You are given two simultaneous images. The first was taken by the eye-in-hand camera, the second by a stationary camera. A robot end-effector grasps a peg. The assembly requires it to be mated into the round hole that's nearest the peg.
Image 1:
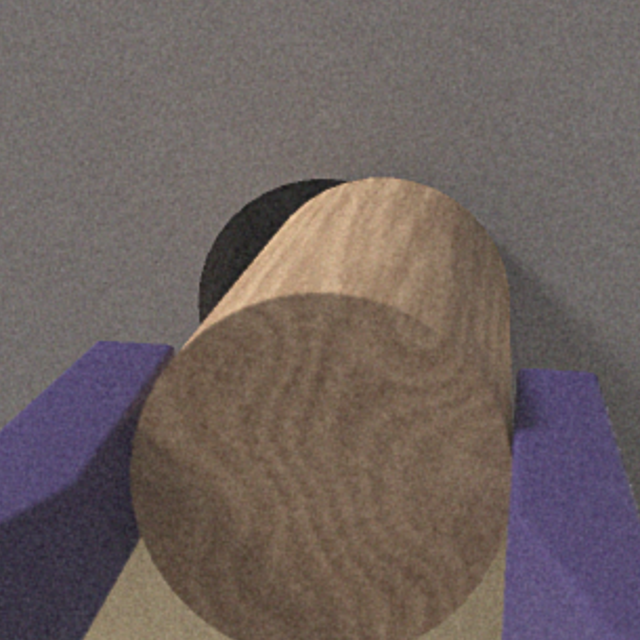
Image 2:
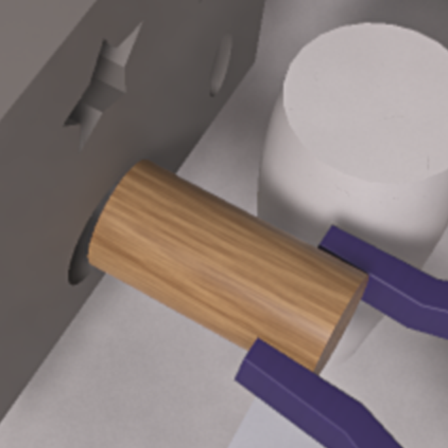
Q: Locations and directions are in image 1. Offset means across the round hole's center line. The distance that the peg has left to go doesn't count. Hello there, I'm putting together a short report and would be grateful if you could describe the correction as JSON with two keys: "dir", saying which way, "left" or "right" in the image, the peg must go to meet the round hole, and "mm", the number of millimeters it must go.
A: {"dir": "left", "mm": 6.3}
